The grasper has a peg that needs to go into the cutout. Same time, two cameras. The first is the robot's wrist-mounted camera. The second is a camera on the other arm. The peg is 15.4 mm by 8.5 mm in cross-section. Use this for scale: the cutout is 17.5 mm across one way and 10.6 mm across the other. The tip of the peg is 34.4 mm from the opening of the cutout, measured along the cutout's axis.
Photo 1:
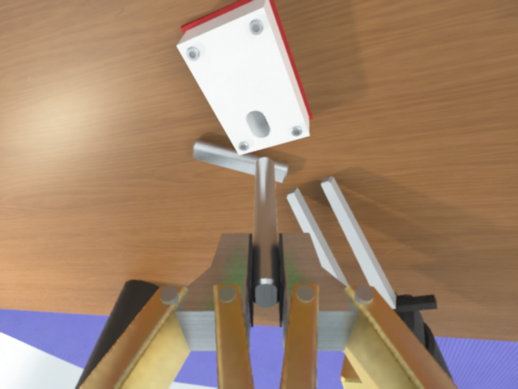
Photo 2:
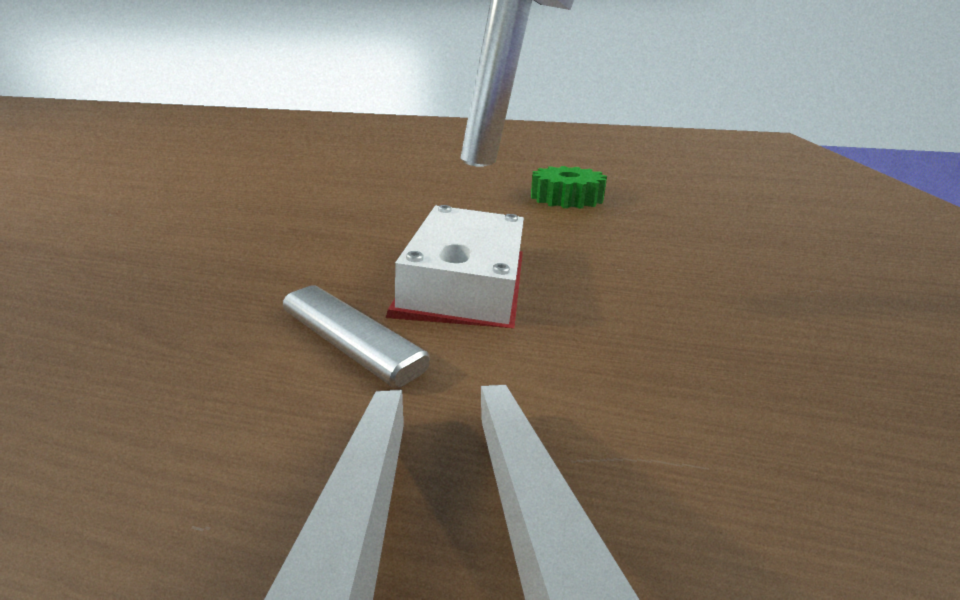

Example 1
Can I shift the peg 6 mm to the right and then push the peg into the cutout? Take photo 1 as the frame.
Not yet. That move goes the wrong way. Tilt the peg's back end 4° to the left and 6° away from the viewer, pivoting on its tip. Twist it 21° anticlockwise, as seen from its back end. Shift the peg 6 mm to the left. Then slide it straight in.
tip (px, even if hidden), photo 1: (264, 170)
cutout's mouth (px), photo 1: (258, 125)
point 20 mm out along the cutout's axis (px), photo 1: (254, 148)
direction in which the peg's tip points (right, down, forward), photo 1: [0.01, -0.66, 0.75]
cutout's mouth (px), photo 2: (455, 252)
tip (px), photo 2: (477, 163)
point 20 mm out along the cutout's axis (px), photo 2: (459, 200)
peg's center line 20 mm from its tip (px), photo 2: (491, 97)
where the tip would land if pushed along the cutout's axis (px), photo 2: (469, 258)
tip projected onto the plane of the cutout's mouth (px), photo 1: (270, 126)
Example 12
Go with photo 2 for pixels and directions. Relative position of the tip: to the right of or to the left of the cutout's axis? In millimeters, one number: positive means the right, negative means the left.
5
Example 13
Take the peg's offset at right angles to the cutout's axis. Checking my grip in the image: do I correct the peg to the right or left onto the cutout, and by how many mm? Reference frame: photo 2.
Left, 5 mm
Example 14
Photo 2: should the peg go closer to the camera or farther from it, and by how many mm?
farther from the camera, 4 mm
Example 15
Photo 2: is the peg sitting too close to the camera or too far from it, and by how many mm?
too close to the camera, 4 mm
